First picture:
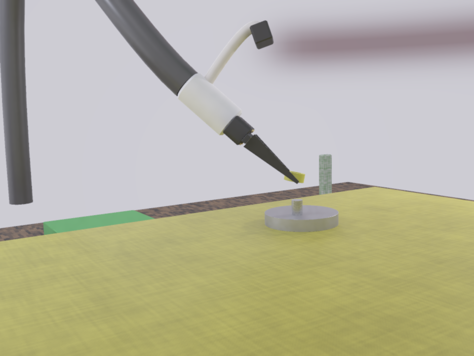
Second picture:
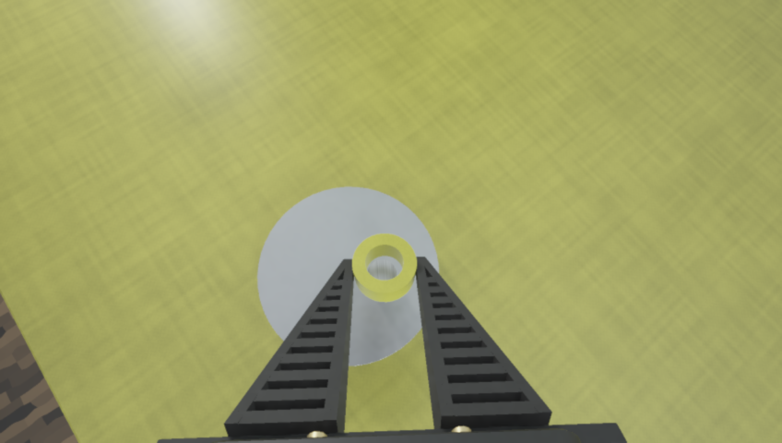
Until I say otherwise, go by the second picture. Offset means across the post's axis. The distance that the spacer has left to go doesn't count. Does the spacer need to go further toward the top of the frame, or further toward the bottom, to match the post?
Further toward the top

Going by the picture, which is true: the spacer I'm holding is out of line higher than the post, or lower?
lower

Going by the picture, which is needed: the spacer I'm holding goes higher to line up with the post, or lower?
higher

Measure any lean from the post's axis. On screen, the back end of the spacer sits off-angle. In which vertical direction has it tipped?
Up
